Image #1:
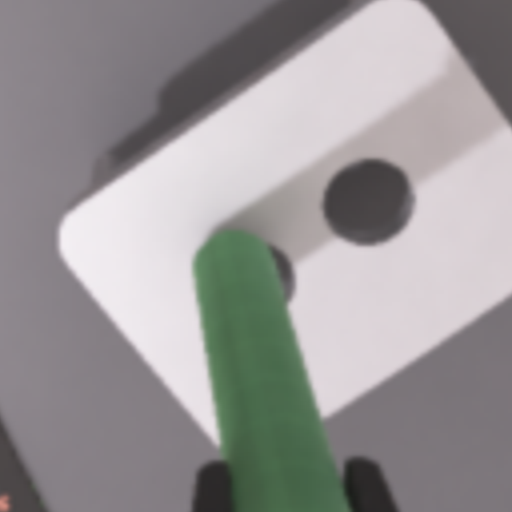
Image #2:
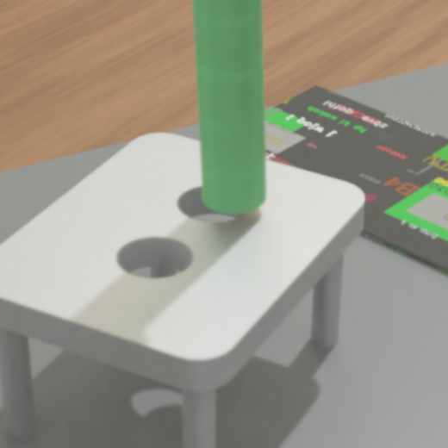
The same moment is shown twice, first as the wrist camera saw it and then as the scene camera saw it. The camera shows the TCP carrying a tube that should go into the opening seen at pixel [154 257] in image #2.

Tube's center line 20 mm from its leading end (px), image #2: x=230, y=87
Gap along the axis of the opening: 2 mm
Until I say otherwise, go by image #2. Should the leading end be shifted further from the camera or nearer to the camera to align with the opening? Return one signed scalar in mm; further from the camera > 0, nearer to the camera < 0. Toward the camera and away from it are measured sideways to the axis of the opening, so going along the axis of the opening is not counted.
-14
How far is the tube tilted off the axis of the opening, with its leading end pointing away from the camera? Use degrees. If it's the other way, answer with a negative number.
0
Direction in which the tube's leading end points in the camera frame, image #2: [-0.01, 0.82, 0.58]
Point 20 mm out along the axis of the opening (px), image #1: x=392, y=258
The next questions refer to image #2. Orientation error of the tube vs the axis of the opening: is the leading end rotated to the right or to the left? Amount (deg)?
2° right
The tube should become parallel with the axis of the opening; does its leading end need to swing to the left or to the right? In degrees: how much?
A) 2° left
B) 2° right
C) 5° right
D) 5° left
A
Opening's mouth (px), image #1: x=369, y=202
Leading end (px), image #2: x=234, y=197
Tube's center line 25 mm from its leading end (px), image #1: x=252, y=351
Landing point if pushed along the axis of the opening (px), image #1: x=232, y=261
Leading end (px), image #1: x=233, y=267
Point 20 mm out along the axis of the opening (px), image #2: x=151, y=144
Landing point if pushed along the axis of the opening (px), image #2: x=234, y=209
